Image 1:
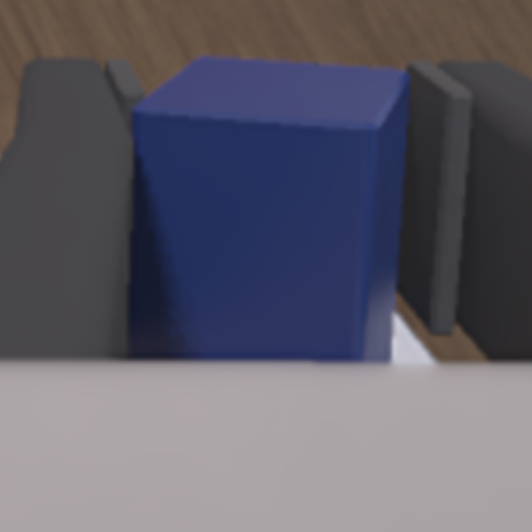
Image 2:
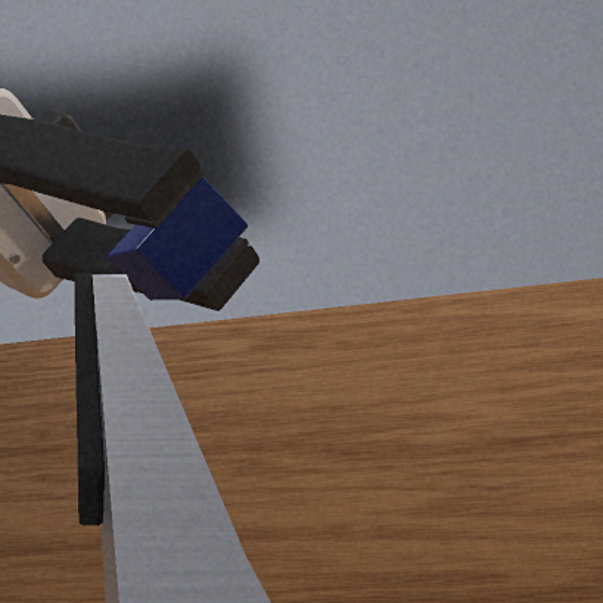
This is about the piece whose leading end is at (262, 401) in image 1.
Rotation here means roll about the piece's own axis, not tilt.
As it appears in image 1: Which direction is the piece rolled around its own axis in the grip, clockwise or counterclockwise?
clockwise
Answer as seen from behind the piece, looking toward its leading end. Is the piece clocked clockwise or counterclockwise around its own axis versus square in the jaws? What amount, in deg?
clockwise, 20 degrees
